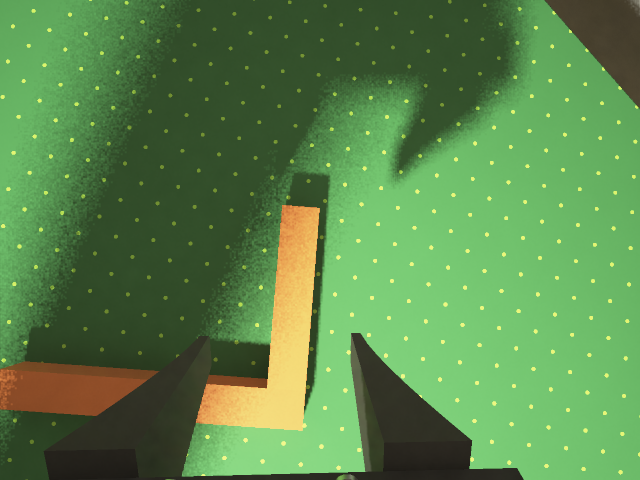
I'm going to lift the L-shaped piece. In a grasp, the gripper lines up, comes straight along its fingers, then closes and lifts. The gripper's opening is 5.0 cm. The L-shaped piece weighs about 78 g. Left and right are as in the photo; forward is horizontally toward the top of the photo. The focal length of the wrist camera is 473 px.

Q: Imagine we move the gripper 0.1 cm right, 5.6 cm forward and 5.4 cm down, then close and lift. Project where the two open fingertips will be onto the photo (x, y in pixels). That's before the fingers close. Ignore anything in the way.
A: (237, 212) and (341, 211)

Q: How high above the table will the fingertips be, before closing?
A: 2.7 cm

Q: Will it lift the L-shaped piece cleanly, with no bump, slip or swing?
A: No.

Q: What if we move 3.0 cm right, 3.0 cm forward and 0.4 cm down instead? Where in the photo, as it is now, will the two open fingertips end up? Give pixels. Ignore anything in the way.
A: (296, 266) and (430, 264)

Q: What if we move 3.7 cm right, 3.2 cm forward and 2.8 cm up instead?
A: (316, 256) and (480, 253)
